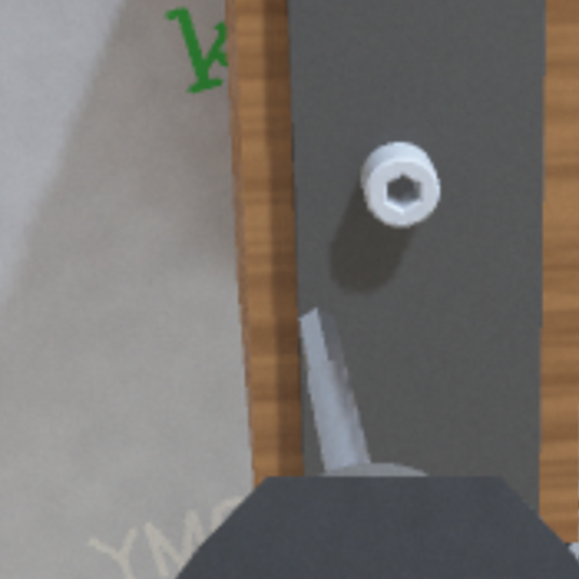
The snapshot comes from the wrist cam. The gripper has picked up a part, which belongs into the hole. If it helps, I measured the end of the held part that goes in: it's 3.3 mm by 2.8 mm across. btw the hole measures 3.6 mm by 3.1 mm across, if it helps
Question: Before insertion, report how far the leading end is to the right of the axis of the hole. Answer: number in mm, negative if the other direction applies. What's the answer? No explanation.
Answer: -10.5

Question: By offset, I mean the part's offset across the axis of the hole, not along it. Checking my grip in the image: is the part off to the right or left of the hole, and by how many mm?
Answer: Left, 10.5 mm

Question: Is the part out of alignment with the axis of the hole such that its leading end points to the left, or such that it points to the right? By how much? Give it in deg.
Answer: 0.9 deg left

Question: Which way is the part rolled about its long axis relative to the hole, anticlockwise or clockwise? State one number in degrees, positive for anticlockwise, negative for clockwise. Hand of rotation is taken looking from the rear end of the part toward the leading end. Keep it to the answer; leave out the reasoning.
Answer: -0.9

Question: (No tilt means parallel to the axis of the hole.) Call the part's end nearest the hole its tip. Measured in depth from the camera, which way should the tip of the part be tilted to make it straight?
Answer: Away from the camera

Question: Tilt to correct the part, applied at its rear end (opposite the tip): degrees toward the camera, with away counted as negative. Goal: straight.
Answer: 2.2°

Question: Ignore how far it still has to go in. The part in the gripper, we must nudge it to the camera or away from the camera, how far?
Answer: Away from the camera, 3.5 mm.

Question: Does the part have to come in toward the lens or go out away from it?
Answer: out

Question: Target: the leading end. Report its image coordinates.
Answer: (316, 325)

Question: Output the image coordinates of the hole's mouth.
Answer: (403, 193)

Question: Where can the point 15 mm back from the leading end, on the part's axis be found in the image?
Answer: (335, 408)

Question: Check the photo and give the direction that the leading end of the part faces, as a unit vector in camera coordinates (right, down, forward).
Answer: [-0.12, -0.37, 0.92]

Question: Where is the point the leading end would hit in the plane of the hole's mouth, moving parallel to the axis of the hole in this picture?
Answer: (292, 186)

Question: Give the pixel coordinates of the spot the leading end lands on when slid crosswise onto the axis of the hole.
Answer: (449, 331)

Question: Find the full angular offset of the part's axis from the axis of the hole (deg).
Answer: 2.4
